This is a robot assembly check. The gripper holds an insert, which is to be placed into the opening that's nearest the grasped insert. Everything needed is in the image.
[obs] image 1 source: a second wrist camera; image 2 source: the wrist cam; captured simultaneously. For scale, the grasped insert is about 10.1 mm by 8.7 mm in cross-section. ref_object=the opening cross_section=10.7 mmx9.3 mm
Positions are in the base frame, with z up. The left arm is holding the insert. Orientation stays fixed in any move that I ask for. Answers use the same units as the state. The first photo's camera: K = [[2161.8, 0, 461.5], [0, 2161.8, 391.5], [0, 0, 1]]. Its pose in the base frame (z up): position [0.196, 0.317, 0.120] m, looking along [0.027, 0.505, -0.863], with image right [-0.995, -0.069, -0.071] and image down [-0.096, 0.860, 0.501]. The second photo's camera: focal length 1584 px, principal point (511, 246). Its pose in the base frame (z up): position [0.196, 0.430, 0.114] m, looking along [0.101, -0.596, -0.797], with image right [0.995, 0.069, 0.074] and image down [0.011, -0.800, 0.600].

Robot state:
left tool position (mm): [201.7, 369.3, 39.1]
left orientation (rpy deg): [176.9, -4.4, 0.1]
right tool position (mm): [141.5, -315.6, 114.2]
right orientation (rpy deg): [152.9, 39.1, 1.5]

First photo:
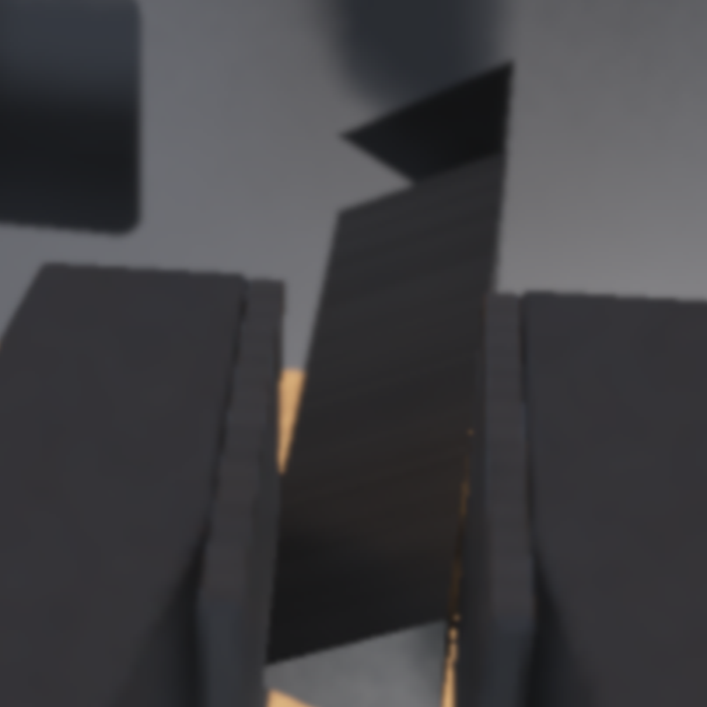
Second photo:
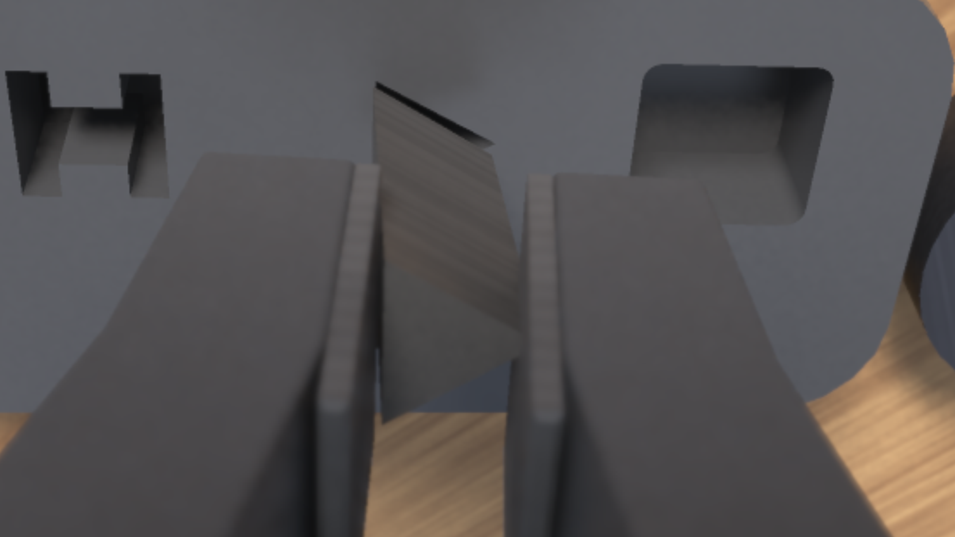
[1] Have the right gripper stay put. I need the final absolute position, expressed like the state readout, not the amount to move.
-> [141.5, -315.6, 114.2]
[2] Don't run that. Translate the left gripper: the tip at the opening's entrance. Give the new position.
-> [202.1, 367.1, 34.2]
